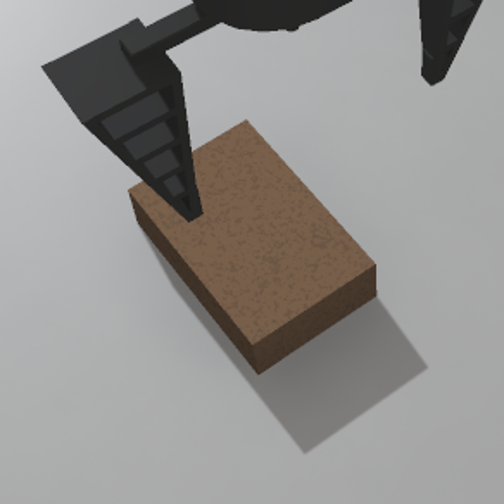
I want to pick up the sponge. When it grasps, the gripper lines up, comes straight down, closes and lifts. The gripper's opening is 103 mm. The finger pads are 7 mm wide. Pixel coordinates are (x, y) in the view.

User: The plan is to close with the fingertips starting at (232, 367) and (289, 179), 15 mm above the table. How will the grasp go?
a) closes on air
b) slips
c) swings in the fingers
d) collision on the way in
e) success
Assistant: d
